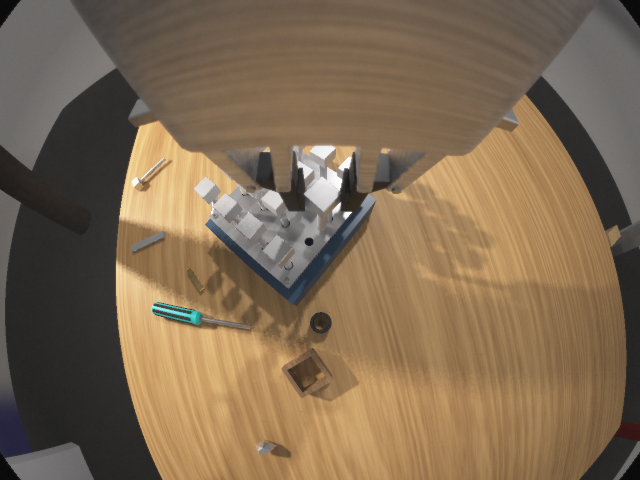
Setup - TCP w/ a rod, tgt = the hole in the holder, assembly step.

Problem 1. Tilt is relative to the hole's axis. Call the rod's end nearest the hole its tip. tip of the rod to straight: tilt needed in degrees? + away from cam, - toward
-6°

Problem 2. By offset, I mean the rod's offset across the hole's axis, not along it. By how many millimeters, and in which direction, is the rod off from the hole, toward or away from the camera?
1.8 mm away from the camera

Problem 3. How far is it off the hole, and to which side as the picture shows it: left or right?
12.5 mm to the right

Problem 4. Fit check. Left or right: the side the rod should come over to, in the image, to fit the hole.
Left
